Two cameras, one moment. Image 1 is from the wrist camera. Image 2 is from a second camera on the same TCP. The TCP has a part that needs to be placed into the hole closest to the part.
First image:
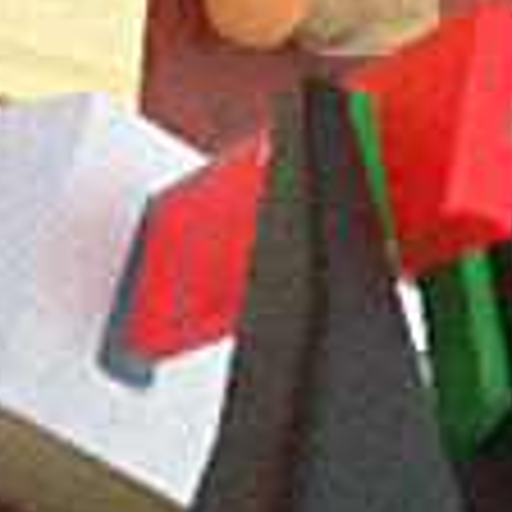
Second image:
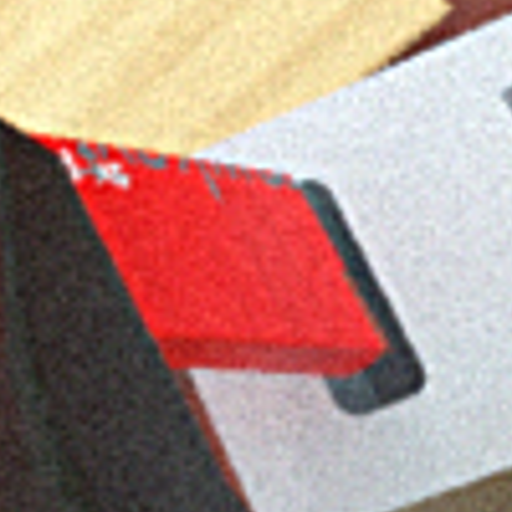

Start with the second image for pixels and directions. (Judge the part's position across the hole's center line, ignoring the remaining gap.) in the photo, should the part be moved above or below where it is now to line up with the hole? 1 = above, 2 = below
2
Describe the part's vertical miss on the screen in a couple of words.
Too far up
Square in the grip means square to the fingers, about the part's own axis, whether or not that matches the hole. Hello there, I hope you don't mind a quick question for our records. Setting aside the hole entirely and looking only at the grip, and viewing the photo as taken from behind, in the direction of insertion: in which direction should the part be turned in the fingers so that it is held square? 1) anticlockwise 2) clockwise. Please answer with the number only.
1
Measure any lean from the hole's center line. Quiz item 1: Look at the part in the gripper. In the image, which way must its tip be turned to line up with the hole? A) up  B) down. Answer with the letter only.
B
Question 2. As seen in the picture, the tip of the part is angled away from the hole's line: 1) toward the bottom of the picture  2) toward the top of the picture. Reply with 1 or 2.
2
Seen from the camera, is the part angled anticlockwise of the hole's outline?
Yes
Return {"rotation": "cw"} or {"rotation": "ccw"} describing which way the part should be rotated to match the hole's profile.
{"rotation": "cw"}
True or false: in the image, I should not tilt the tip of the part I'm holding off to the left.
False
